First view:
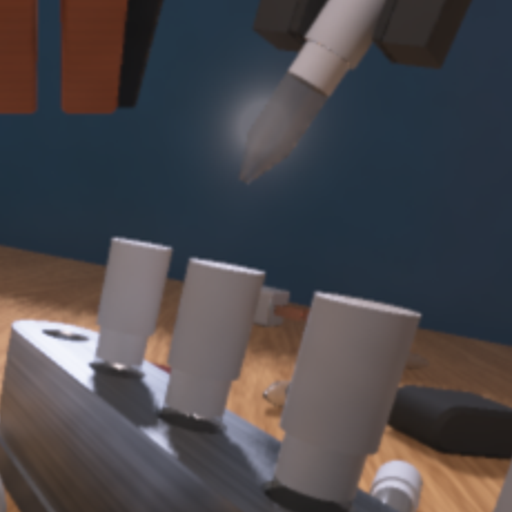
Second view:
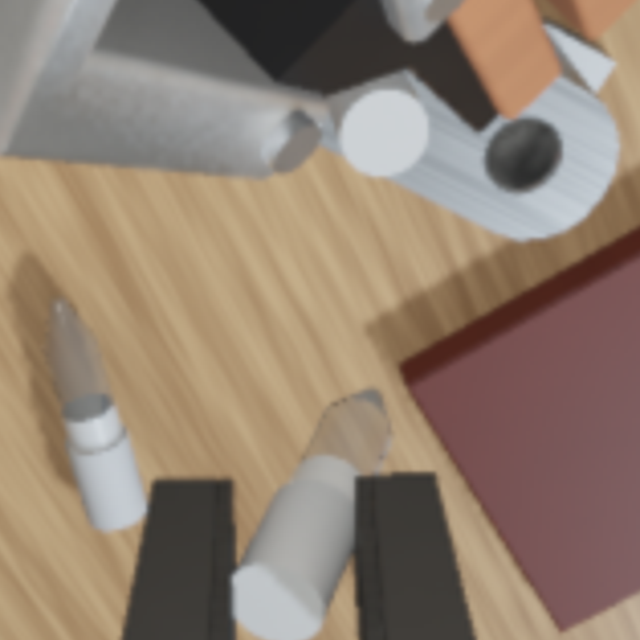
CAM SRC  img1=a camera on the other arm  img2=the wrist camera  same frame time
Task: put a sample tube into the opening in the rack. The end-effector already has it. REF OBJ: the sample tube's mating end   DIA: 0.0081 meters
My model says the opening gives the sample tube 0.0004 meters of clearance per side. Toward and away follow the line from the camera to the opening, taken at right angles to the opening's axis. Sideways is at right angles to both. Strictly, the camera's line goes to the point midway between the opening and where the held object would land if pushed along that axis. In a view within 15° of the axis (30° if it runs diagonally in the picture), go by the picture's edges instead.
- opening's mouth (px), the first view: (65, 335)
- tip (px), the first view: (243, 180)
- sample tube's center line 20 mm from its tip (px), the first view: (315, 74)
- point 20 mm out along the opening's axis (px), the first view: (84, 234)
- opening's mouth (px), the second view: (523, 155)
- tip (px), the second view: (372, 394)
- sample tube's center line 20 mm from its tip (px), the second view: (324, 498)
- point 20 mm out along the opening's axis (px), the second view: (561, 220)
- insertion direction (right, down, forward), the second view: [-0.06, -0.59, 0.81]
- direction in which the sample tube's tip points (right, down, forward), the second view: [0.32, -0.62, 0.72]
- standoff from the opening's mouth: 34 mm
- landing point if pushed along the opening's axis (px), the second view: (334, 263)
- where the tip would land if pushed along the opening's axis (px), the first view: (200, 363)
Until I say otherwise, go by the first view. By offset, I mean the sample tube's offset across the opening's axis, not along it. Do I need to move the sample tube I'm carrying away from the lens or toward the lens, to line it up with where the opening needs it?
I need to move it away from the lens.
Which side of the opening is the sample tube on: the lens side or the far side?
the lens side
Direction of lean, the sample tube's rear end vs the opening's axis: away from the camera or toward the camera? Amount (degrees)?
8.8 deg toward
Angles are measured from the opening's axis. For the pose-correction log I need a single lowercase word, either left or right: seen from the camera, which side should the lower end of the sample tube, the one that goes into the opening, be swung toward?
right
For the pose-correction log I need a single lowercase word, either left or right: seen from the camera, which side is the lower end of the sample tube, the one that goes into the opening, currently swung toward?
left
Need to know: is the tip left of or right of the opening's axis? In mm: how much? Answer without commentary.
27 mm right
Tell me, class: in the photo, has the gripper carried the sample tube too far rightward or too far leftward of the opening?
It has carried it too far rightward.
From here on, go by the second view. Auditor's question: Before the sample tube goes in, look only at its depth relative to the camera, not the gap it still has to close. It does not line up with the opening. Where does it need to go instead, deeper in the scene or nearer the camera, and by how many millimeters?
Nearer the camera, 2 mm
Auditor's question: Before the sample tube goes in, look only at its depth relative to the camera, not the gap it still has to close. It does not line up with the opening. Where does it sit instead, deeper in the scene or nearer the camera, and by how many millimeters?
Deeper in the scene, 2 mm
